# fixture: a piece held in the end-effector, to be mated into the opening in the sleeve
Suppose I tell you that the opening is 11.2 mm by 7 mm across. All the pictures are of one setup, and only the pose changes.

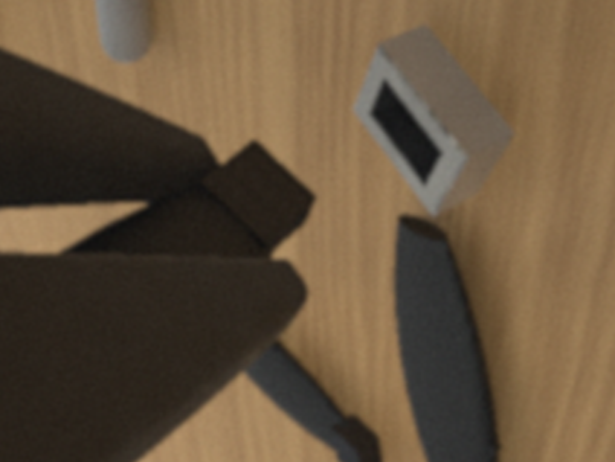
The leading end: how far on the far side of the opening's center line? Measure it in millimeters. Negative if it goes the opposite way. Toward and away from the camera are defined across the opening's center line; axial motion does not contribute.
-1.2
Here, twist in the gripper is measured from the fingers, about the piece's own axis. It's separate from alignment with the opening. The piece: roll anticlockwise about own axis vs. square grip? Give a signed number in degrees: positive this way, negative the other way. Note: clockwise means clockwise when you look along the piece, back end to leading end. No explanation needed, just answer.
-14
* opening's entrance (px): (404, 132)
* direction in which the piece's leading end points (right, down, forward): [0.60, -0.60, 0.52]

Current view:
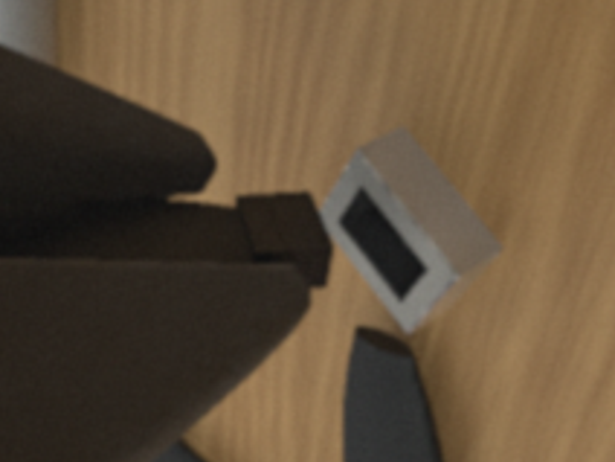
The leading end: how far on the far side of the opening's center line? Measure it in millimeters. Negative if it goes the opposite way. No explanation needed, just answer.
1.2
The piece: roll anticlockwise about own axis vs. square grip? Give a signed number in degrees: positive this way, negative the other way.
11
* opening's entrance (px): (381, 244)
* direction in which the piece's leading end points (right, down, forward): [0.91, -0.07, 0.40]

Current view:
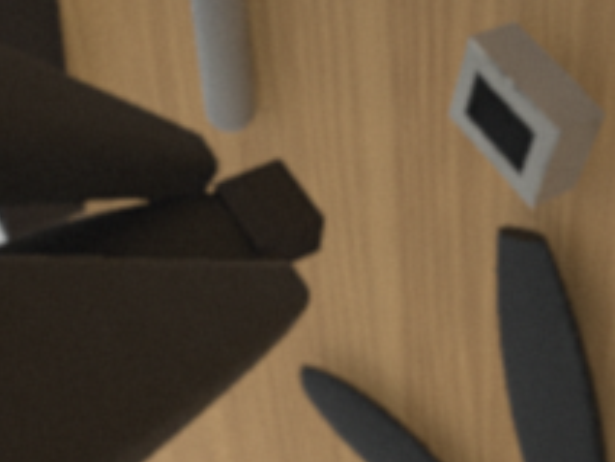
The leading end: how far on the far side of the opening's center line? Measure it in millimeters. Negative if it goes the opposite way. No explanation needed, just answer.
0.0
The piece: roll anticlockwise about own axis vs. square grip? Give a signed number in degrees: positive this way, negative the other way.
0
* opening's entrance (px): (498, 123)
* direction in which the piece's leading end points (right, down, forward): [0.80, -0.38, 0.47]

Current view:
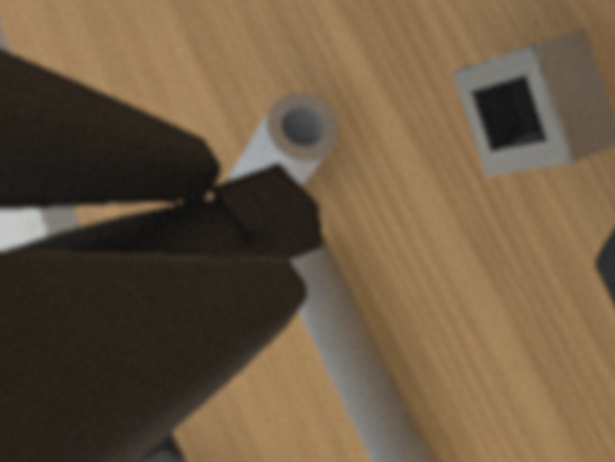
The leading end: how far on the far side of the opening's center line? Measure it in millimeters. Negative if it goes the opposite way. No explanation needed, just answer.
6.2
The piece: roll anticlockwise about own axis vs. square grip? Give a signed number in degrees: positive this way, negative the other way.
17
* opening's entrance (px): (507, 114)
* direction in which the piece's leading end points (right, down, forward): [0.84, -0.35, 0.42]

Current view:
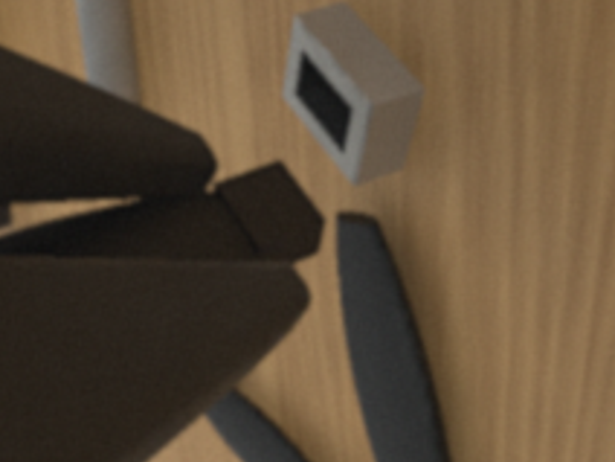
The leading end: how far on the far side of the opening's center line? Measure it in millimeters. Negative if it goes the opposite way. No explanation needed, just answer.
-8.8
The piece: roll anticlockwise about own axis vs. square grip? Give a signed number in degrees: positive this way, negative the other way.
0
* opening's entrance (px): (322, 101)
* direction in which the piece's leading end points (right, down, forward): [0.79, -0.35, 0.51]

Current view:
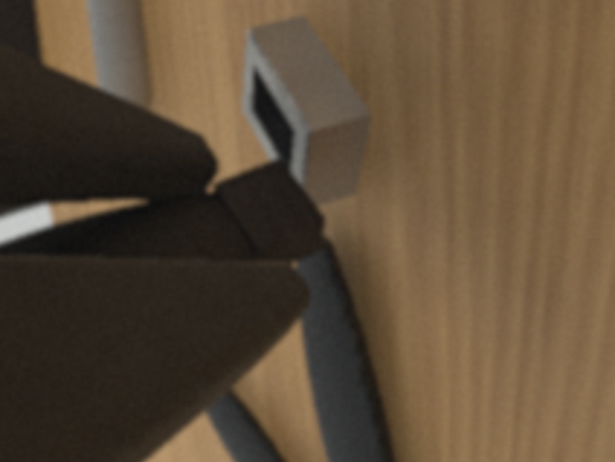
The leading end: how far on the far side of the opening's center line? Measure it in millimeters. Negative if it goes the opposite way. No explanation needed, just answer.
-7.8
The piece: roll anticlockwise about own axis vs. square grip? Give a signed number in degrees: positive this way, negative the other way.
0
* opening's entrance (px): (271, 120)
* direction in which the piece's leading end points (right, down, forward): [0.80, -0.38, 0.47]

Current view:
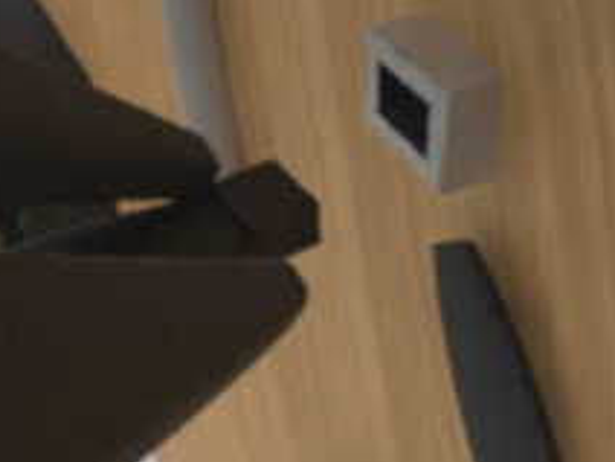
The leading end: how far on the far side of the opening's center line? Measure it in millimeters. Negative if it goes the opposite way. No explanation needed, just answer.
-1.1
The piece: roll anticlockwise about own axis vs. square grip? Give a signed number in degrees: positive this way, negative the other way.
14
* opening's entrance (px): (402, 109)
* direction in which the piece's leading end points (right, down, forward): [0.80, -0.38, 0.47]

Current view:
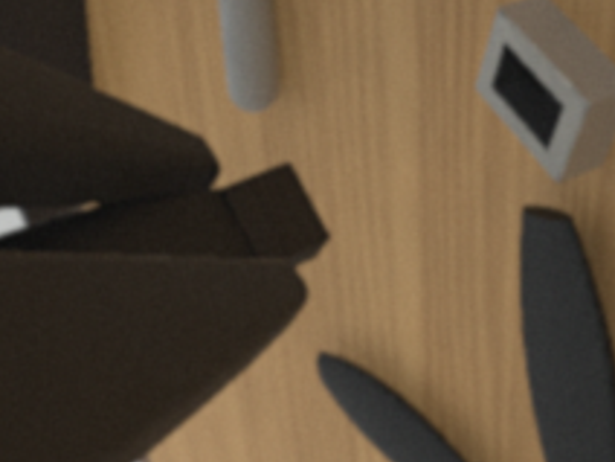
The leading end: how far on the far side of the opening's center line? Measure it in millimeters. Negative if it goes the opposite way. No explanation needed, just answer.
3.6
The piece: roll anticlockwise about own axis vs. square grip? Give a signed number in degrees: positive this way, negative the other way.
-19
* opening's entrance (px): (526, 96)
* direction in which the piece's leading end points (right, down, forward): [0.80, -0.38, 0.47]
